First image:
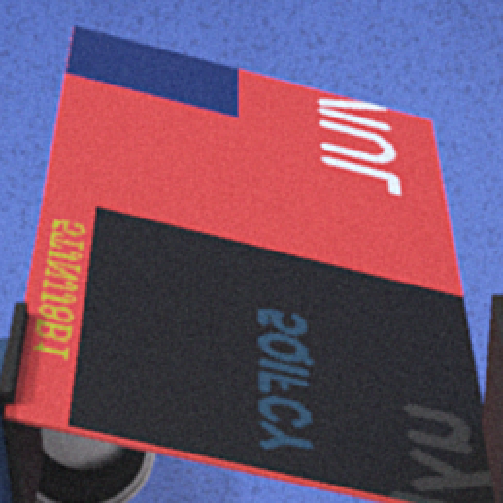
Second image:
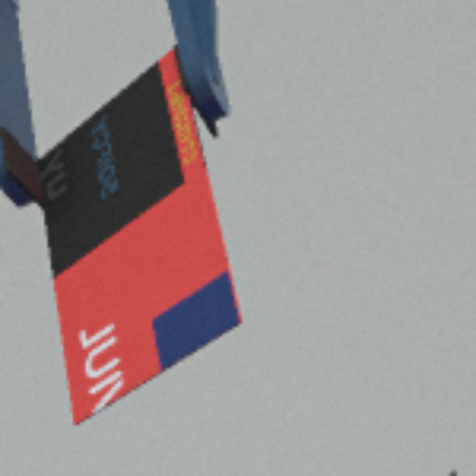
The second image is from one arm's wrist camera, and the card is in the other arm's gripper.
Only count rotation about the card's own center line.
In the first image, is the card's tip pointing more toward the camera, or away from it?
Away
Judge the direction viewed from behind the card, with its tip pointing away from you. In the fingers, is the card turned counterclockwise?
No
